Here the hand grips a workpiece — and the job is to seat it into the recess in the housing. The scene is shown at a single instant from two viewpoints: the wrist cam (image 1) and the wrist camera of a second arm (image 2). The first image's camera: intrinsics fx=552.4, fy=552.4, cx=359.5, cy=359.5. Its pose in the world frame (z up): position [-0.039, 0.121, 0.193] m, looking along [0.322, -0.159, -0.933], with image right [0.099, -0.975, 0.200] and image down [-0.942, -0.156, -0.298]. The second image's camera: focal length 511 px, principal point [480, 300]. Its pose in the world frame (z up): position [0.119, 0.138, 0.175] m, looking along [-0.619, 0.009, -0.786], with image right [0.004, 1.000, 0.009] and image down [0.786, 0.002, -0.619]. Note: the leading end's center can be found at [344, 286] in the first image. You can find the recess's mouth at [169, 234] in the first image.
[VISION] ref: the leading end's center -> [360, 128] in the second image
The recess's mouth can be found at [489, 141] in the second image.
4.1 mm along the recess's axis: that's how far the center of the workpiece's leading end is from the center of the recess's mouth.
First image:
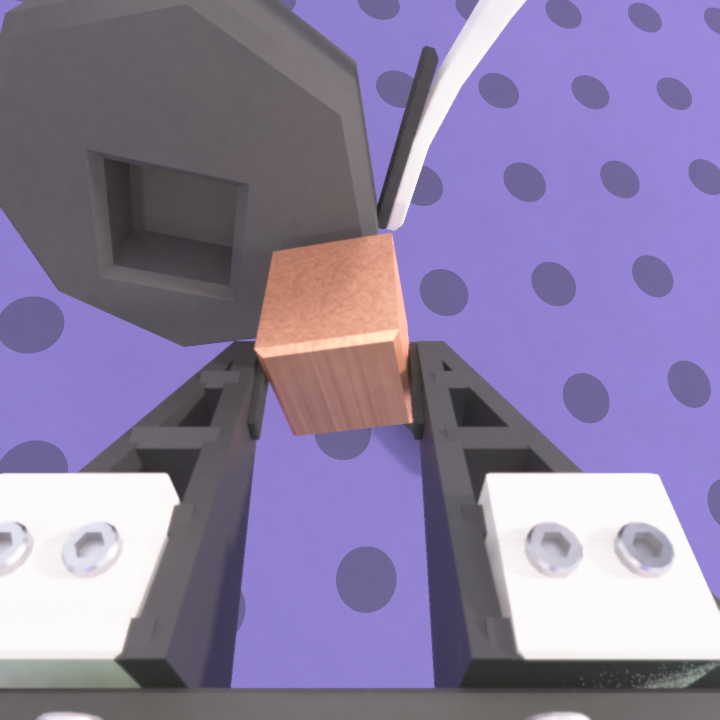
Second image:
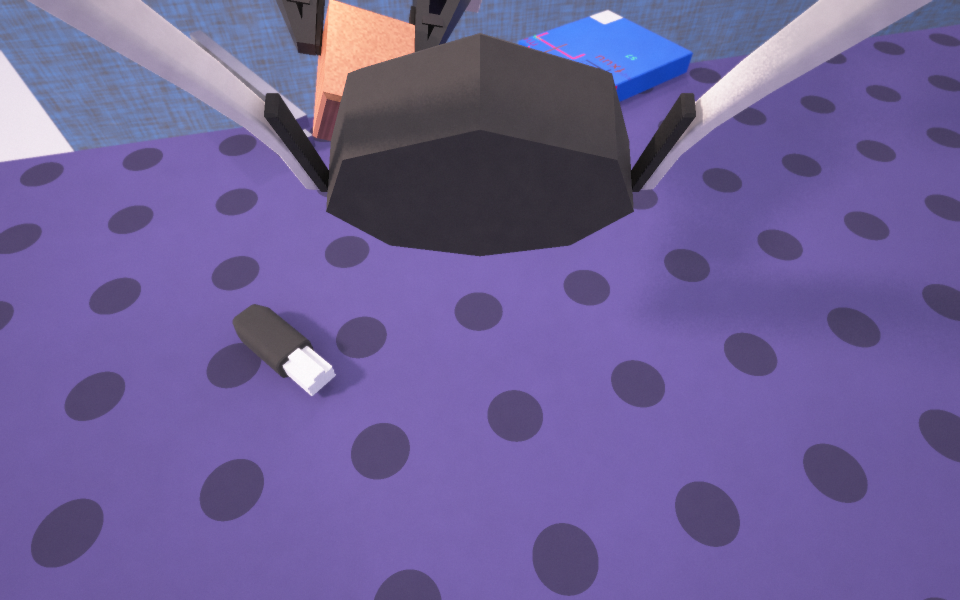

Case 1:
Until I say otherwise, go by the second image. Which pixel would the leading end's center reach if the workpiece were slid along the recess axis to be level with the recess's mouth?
[359, 143]
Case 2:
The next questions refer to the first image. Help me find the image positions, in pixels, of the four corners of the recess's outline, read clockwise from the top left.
[99, 163], [236, 192], [227, 292], [110, 271]
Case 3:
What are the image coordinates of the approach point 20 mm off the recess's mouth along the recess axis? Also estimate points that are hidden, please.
[138, 306]
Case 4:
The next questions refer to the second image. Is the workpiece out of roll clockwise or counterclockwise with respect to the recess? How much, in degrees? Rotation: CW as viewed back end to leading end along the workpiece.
Counterclockwise, 24°
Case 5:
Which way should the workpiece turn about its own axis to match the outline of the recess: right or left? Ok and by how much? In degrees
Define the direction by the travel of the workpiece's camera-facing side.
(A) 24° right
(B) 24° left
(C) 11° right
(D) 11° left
B
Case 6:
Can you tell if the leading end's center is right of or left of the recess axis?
Left
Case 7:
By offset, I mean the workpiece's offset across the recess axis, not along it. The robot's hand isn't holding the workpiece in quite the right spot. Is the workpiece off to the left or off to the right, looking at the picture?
It's off to the left.
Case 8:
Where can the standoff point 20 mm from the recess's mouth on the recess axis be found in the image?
[489, 68]
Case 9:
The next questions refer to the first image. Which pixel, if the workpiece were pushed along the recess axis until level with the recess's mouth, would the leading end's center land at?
[344, 272]
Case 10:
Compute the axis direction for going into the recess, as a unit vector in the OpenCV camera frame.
[0.00, -0.71, 0.70]
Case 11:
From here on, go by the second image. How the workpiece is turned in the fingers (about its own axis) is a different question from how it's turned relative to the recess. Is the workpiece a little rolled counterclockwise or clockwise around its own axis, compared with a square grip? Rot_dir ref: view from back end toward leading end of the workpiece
Counterclockwise
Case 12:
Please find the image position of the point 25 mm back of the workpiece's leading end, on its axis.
[364, 40]
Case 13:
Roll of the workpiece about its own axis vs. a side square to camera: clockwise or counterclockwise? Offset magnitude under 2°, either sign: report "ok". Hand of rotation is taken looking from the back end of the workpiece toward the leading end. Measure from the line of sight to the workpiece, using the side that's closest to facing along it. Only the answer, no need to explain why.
Counterclockwise
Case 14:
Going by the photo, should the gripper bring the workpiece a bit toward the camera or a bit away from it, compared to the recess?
A bit toward the camera, 5 mm.
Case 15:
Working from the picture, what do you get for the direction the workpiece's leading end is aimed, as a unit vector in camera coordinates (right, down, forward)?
[0.00, 0.98, -0.21]
